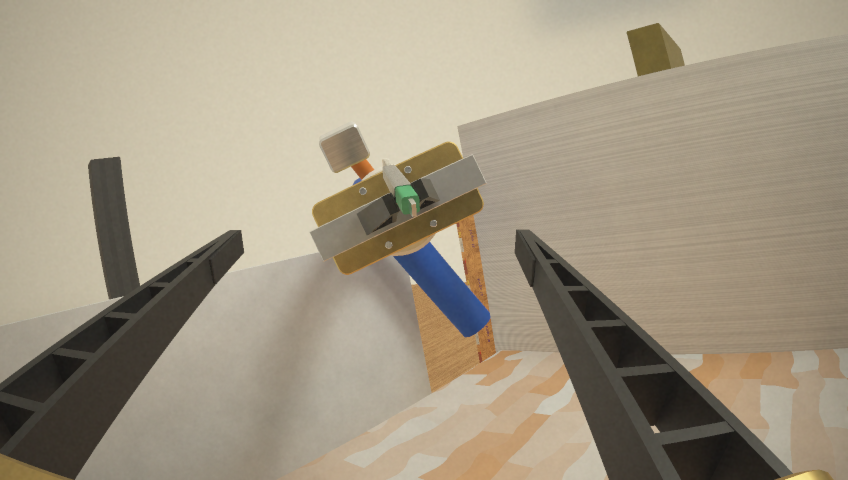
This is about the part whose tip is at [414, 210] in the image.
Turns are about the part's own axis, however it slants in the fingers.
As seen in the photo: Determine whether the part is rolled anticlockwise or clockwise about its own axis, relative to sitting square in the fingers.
clockwise
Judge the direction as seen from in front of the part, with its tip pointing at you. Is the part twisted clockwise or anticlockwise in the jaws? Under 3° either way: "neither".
clockwise
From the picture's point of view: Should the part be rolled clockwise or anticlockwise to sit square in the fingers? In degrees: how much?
anticlockwise, 18°
